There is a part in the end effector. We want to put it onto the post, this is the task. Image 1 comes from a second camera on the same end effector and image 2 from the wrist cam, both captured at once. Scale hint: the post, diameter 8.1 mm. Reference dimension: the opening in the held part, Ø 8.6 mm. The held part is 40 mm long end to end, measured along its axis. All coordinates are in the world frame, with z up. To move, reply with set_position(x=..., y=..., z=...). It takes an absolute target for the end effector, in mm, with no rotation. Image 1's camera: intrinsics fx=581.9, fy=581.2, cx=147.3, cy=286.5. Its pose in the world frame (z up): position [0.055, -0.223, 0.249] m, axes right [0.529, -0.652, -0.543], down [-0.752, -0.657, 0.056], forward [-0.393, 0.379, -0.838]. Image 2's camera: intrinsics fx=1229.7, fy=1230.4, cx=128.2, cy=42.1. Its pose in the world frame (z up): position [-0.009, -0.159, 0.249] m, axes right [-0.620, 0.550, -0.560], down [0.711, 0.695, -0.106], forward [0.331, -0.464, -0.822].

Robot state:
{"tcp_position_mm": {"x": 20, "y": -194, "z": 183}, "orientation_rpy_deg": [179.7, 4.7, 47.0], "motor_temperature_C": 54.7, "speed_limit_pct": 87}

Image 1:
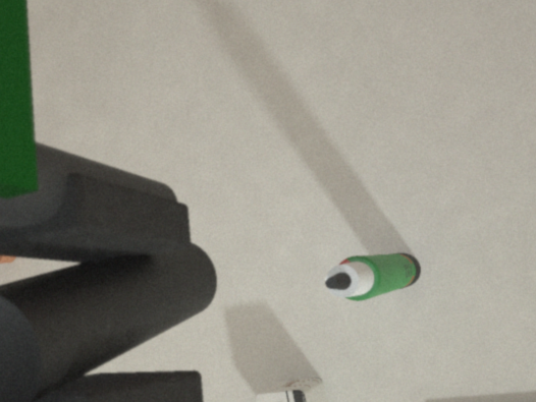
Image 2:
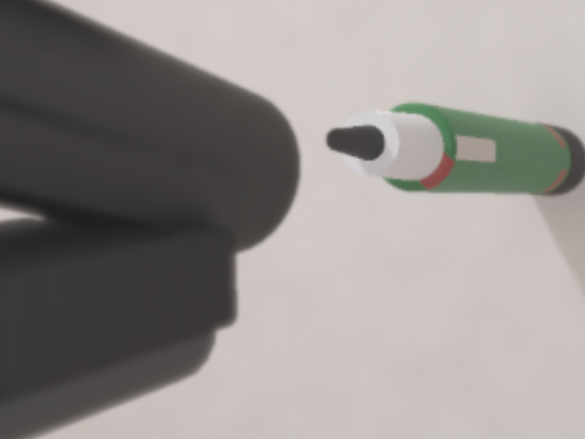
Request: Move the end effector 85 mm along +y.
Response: set_position(x=20, y=-109, z=183)
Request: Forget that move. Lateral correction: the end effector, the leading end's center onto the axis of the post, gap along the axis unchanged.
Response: set_position(x=25, y=-204, z=183)
